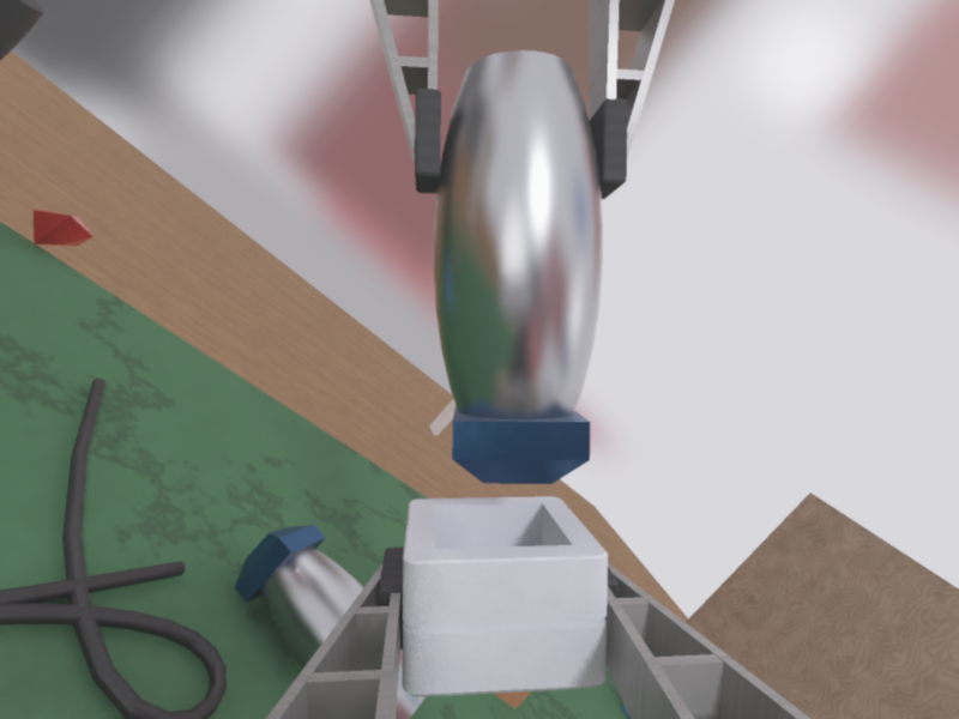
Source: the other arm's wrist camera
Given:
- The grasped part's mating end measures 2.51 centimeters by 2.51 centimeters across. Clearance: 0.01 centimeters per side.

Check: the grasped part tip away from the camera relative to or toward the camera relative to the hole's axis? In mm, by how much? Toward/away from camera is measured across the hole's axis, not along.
Away, 1 mm
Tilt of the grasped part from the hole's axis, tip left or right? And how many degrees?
0°
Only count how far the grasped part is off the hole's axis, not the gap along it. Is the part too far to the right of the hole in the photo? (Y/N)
Y
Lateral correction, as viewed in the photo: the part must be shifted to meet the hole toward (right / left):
Left
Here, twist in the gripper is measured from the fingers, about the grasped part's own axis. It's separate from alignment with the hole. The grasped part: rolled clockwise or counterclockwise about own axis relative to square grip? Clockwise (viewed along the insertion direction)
Clockwise
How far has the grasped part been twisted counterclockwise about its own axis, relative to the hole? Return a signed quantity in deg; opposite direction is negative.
-5
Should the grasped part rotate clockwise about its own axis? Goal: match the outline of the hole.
No
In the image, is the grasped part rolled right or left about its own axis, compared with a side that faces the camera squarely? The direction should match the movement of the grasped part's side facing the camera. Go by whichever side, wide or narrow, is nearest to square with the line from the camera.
Right
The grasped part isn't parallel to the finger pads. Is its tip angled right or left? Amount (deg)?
0°
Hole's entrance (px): [495, 523]
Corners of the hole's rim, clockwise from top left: [432, 505], [542, 503], [572, 545], [434, 548]
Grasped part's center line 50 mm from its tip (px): [517, 229]
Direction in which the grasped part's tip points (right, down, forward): [-0.01, 1.00, 0.04]
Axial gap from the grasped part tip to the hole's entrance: 10 mm
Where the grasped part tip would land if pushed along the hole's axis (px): [514, 522]
